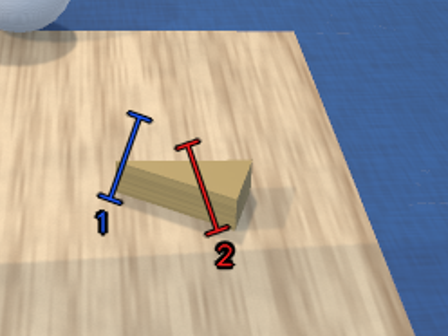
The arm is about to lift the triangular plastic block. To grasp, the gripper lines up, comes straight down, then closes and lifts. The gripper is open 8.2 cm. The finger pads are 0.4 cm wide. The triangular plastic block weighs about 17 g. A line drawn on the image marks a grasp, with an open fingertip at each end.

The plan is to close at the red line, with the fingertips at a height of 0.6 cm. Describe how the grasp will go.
It's held firmly, and lifts cleanly.
